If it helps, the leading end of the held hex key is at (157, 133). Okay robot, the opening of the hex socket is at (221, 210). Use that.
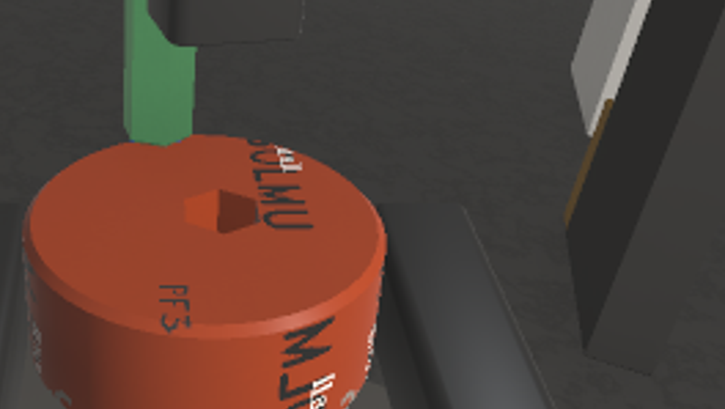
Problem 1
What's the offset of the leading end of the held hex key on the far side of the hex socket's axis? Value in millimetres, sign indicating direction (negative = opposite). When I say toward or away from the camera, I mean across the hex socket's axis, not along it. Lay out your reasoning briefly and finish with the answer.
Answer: Tip at (157, 133), hex socket at (221, 210)
Gap along the axis ≈ 0.7 mm
Pushed straight in, it lands at (157, 138)
Its miss has a component of 70.1 px away from the camera
Scale that way ≈ 4.04 px/mm
Offset = 70.1 / 4.04 = 17.4 mm
Answer: 17.4

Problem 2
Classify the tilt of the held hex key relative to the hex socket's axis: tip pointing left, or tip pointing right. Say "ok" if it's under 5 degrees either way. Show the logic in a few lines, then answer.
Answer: Tip at (157, 133)
10 mm back along its center line: (159, 62)
If it were straight, that would be at (157, 63)
The difference has a component of 1.7 px right
At about 7.88 px/mm, that's 1.7 / 7.88 = 0.2 mm
Its back end leans asin(0.2 / 10) = 1° that way, so its tip points left
Answer: ok

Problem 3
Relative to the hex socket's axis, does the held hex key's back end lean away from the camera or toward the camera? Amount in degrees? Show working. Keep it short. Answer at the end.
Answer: Tip at (157, 133)
10 mm back along its center line: (159, 62)
If it were straight, that would be at (157, 63)
The difference has a component of 0.6 px away from the camera
At about 3.11 px/mm, that's 0.6 / 3.11 = 0.2 mm
Its back end leans asin(0.2 / 10) = 1° that way, so its tip points toward the camera
Answer: away, 1 degree

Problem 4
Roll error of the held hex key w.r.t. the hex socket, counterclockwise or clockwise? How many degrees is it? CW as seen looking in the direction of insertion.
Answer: counterclockwise, 13 degrees
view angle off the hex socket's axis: 58 degrees
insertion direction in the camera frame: [0.00, 0.90, 0.44]
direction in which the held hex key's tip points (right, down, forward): [-0.02, 0.91, 0.42]
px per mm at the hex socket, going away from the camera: 4.7
